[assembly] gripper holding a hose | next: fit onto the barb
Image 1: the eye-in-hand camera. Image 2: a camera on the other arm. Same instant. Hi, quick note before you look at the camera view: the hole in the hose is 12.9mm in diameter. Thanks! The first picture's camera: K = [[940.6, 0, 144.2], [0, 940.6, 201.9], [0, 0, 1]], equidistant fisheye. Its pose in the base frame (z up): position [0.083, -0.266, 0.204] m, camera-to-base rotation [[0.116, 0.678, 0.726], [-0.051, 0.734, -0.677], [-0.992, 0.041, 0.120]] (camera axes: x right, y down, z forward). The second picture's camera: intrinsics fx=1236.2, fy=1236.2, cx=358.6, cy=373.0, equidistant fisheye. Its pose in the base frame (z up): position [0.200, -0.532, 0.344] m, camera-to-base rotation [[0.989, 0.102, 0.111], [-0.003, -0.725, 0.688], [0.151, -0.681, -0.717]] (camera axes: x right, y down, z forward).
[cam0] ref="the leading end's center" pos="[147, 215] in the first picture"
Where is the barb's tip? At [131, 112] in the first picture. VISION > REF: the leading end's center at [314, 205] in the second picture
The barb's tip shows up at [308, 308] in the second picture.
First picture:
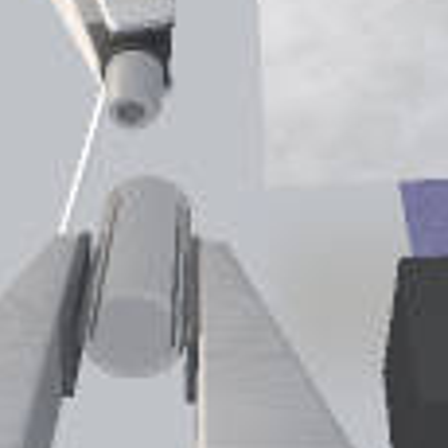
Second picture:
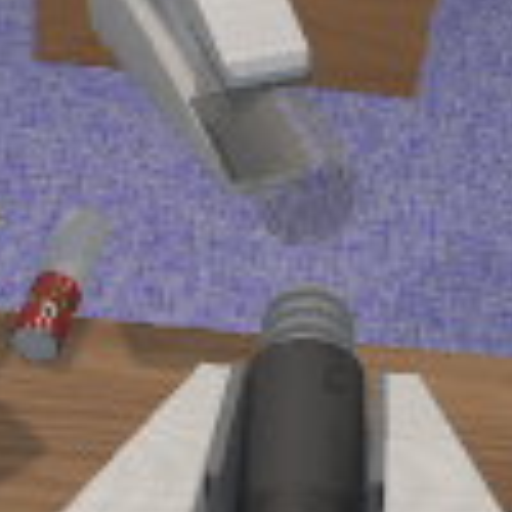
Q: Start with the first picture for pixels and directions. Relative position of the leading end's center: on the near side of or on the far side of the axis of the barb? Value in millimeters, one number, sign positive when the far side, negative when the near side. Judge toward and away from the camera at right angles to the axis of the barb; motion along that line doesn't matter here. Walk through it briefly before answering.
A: The first picture: leading end at [147, 215], barb at [131, 112]
The second picture: leading end at [314, 205], barb at [308, 308]
Let g be the gap along the axis, d the offset away from the first picture's camera, and s the offset to the right in the first picture
s ≈ 4.5 mm
In the first picture it looks 18.8 mm out along the axis: 0.67 g + 0.74 d - 0.01 s = 18.8
In the second picture it looks 0.4 mm across the axis (right is positive): 1.0 d + 0.07 s = 0.4
Solving: g = 28.0 mm, d = 0.1 mm
So: 0.1
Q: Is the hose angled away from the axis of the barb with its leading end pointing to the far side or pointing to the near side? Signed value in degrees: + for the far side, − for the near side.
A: 21
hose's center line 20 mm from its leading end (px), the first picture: [140, 268]
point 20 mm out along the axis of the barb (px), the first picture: [125, 182]
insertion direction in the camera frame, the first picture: [0.04, -0.73, 0.68]
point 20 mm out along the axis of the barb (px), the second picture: [311, 215]
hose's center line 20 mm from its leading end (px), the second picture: [273, 134]
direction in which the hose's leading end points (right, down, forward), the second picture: [0.37, 0.69, -0.62]
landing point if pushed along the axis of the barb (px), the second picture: [310, 332]
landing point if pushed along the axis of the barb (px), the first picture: [153, 114]
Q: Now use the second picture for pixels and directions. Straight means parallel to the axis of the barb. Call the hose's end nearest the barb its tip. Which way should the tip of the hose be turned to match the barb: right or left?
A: Left
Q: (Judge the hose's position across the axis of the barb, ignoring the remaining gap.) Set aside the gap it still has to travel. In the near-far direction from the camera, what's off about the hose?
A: It's too far from the camera.
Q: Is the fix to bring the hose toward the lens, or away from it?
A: Toward the lens, 4.5 mm.
